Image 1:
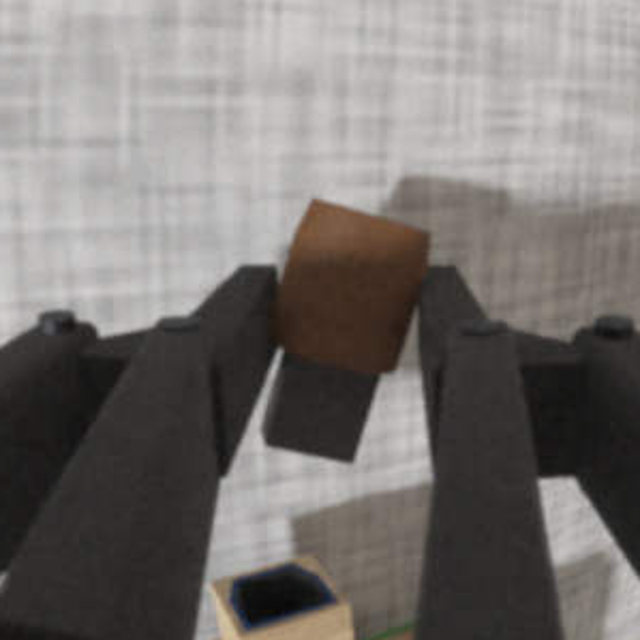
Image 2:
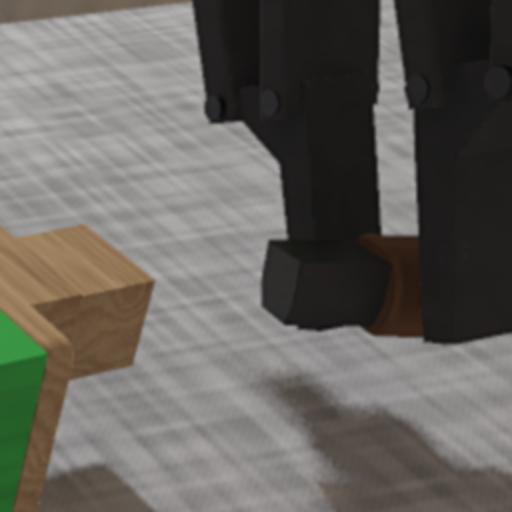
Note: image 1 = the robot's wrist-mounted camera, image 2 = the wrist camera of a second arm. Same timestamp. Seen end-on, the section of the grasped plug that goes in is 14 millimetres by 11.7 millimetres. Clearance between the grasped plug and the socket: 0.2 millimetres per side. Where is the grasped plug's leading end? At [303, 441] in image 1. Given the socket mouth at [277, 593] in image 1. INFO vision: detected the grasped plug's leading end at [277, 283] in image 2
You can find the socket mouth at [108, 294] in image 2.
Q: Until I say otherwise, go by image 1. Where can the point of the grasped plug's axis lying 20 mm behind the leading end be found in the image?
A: [339, 323]

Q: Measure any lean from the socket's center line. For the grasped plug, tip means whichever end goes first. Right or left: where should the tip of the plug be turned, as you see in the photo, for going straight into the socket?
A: right

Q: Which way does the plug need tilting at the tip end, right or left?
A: Right

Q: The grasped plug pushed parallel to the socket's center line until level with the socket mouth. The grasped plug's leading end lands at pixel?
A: [318, 582]

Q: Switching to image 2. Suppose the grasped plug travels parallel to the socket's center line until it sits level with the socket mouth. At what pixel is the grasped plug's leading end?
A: [136, 315]

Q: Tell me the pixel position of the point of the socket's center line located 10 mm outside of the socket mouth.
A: [157, 283]

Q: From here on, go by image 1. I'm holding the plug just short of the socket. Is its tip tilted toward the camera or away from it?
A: Toward the camera.

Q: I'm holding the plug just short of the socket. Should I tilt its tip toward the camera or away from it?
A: Away from the camera.

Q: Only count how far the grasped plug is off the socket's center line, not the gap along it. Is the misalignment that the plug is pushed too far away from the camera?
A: Yes

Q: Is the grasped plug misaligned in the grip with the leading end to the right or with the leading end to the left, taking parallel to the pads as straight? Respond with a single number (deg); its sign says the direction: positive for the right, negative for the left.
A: -17

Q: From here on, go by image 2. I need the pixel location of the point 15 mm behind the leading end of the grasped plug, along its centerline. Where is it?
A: [366, 285]

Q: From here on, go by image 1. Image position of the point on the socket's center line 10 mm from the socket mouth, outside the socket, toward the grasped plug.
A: [270, 548]

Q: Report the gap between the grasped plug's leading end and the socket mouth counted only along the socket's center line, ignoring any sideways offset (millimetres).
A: 28.7

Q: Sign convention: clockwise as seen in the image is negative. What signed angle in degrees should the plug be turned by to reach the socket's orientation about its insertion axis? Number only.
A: 15

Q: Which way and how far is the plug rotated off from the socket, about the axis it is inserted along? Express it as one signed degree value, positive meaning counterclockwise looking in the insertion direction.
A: -15°

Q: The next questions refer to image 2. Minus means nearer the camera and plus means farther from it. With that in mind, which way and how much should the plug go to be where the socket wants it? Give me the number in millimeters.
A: +6.0 mm

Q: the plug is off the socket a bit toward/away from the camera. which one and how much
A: toward, 6.0 mm
